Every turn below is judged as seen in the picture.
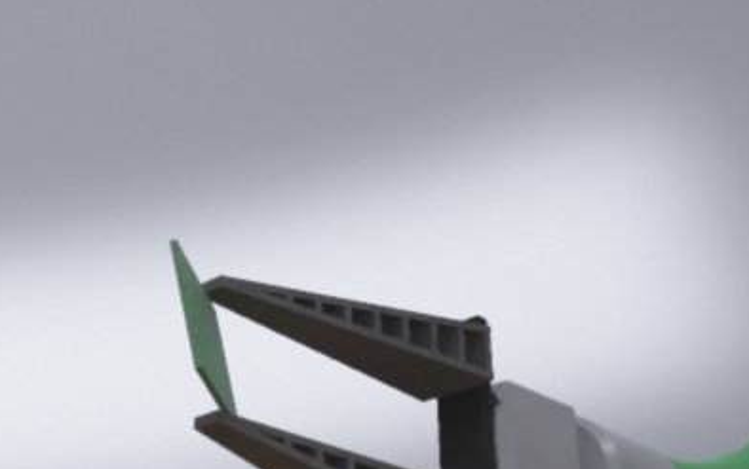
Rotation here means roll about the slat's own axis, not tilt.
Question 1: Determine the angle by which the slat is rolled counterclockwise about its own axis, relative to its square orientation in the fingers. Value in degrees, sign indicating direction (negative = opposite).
11.9
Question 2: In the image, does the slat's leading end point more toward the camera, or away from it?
Toward
